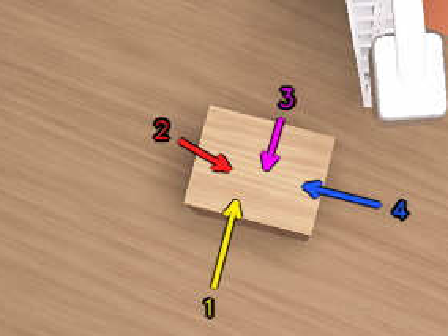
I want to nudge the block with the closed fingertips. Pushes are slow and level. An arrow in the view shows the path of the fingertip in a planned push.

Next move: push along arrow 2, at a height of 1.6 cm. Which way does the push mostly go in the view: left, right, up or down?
right

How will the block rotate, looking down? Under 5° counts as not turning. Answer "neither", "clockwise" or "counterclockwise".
neither
